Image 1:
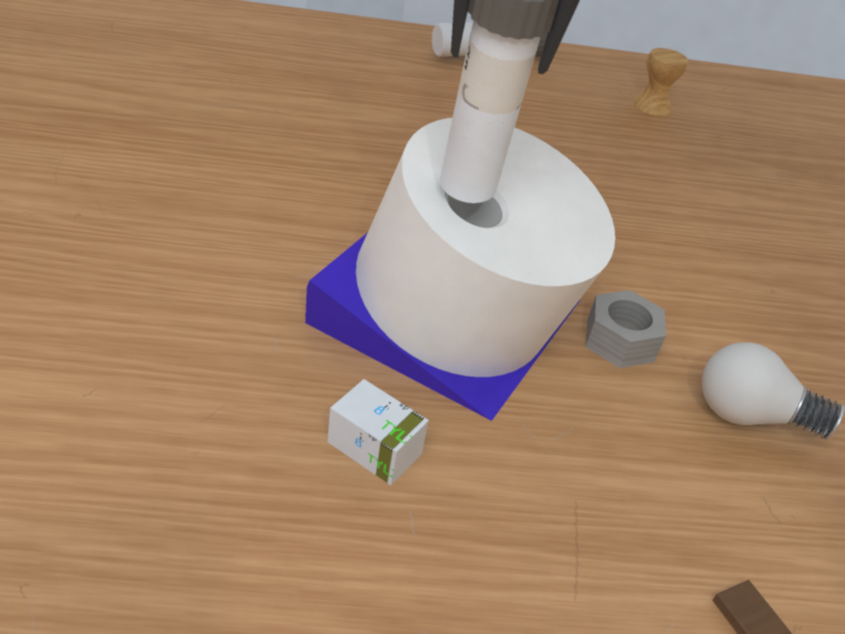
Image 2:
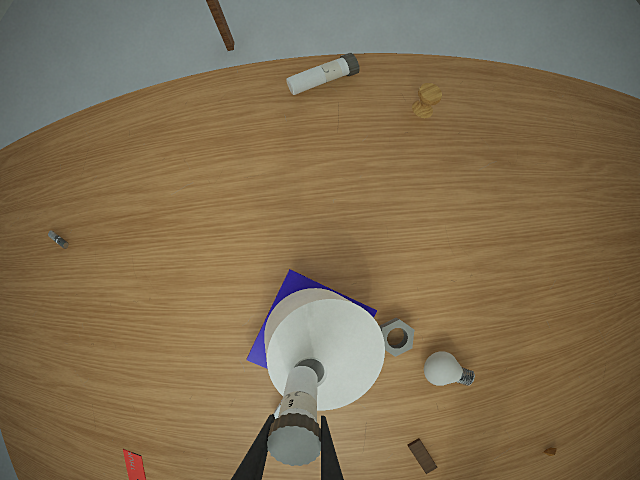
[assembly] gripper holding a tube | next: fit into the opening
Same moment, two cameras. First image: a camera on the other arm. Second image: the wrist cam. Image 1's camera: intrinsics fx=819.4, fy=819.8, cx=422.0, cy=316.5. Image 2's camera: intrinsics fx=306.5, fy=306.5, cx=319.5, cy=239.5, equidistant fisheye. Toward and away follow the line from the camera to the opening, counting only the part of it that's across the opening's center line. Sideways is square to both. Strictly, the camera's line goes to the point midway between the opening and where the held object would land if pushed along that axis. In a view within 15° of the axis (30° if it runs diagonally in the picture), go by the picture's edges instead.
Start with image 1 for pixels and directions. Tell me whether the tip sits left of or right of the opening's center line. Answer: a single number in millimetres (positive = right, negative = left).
-6.5
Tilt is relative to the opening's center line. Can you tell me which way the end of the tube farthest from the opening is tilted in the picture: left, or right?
Left
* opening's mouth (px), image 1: (477, 202)
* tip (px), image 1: (467, 184)
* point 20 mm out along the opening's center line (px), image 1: (498, 164)
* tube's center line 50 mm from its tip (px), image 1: (495, 72)
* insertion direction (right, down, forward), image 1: [-0.35, 0.60, 0.72]
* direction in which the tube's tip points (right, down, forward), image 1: [-0.15, 0.63, 0.76]
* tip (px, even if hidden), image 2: (302, 378)
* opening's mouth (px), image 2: (310, 373)
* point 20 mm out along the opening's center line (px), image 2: (314, 384)
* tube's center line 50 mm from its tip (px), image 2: (298, 413)
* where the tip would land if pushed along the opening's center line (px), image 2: (301, 374)
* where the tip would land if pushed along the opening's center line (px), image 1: (461, 197)
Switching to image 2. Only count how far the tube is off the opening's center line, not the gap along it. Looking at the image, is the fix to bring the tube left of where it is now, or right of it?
The fix is to bring it right.
